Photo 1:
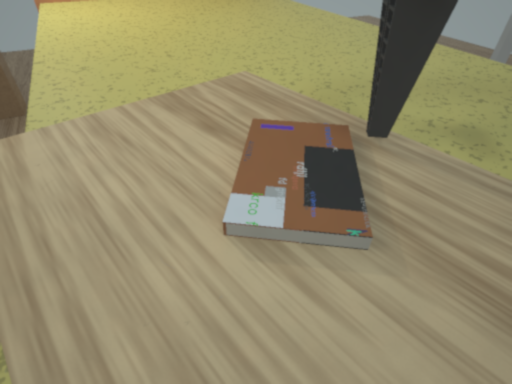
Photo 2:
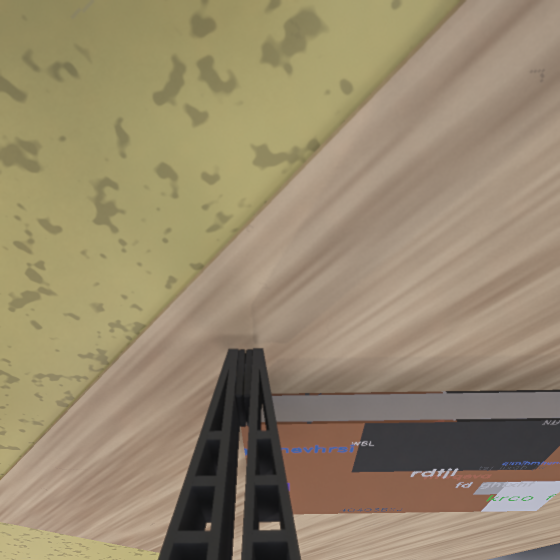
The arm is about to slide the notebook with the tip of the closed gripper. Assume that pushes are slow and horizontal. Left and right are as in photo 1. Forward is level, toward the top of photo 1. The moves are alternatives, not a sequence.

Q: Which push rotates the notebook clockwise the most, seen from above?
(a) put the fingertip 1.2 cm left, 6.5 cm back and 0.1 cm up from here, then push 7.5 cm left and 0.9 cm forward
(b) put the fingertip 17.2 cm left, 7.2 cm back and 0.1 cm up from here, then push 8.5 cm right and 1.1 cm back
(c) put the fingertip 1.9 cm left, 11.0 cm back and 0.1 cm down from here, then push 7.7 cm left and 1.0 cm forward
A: (c)

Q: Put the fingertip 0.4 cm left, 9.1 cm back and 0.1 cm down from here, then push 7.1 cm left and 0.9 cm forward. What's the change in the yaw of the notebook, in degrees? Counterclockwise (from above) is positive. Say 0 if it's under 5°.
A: -20

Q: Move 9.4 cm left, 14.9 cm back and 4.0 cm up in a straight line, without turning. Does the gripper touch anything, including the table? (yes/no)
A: no

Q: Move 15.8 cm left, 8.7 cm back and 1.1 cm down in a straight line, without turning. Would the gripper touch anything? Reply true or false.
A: true

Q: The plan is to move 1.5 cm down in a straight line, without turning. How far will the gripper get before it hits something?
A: About 0.7 cm
